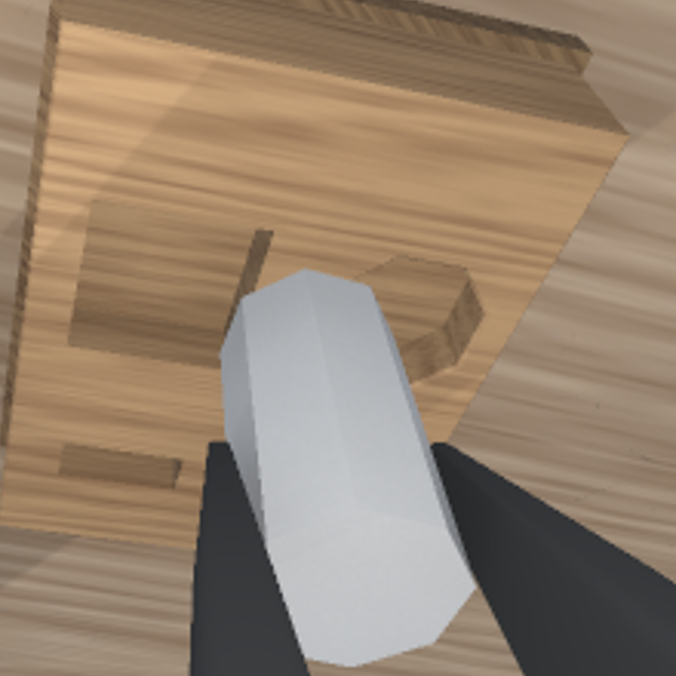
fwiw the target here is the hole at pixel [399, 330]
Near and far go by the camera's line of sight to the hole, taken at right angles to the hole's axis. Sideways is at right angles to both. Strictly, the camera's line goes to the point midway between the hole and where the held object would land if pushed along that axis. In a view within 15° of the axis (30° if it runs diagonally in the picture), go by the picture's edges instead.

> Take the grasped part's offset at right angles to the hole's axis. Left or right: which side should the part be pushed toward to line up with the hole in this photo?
right

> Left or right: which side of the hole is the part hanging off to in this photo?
left

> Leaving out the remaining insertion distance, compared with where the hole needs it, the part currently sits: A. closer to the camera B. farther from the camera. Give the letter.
A

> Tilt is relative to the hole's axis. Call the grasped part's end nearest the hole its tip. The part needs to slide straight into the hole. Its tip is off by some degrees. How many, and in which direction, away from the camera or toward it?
5 degrees, away from the camera.

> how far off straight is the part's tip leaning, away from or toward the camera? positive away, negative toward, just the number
+5°
